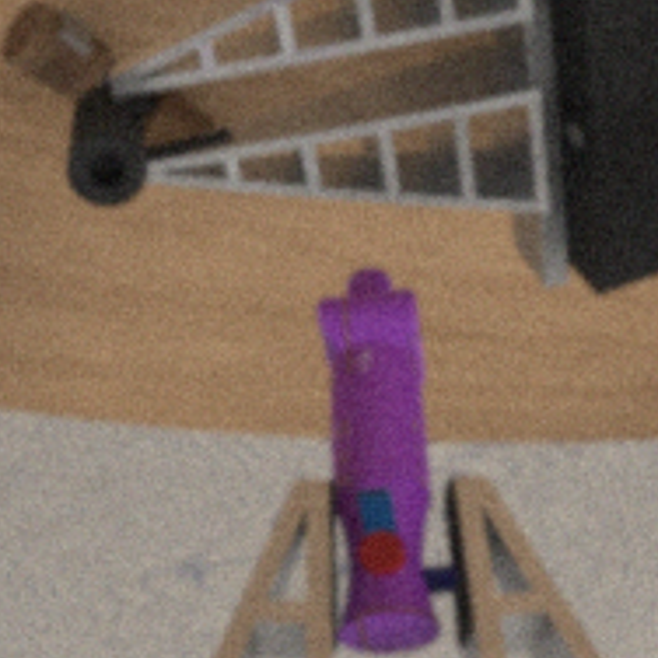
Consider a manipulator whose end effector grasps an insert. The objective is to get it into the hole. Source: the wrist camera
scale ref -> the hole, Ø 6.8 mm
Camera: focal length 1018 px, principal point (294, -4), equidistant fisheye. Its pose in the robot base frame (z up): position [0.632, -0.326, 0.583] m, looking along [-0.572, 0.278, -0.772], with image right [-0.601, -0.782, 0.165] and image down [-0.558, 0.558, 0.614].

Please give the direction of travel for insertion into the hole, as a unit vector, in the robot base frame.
[-0.29, 0.21, -0.93]
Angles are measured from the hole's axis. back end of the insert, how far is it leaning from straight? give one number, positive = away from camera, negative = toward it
+11°
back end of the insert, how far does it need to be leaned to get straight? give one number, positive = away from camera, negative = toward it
-11°
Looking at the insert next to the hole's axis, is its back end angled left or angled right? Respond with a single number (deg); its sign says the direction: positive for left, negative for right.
10
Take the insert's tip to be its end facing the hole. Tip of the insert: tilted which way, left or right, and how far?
10° to the right
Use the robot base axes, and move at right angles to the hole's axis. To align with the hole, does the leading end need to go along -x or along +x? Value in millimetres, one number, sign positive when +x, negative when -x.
23.9
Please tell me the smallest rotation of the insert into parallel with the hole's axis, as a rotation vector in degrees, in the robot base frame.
[14, 4, -4]
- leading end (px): (368, 281)
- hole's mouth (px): (106, 171)
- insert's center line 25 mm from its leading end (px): (377, 420)
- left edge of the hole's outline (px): (87, 174)
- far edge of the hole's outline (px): (109, 188)
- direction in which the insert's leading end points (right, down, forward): [0.01, -0.49, 0.87]
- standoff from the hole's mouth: 43.3 mm
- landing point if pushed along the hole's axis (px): (318, 152)
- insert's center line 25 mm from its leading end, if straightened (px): (411, 389)
